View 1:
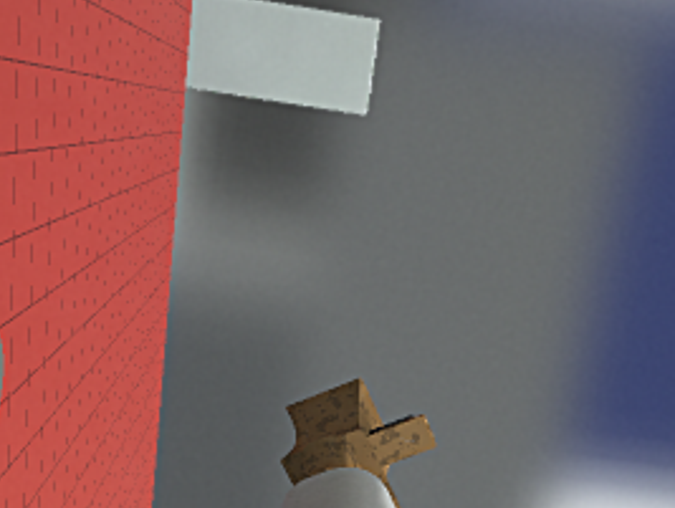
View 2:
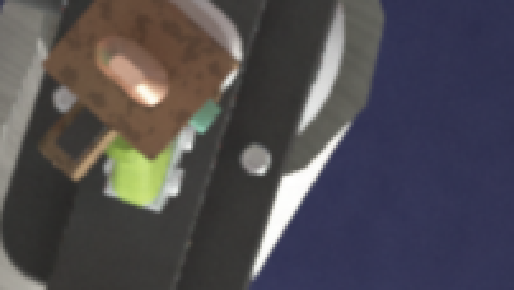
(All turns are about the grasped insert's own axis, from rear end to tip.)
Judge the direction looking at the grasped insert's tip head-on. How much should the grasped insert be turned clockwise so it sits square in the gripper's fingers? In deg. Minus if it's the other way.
-23.7

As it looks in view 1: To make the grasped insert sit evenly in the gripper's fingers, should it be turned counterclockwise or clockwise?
Clockwise
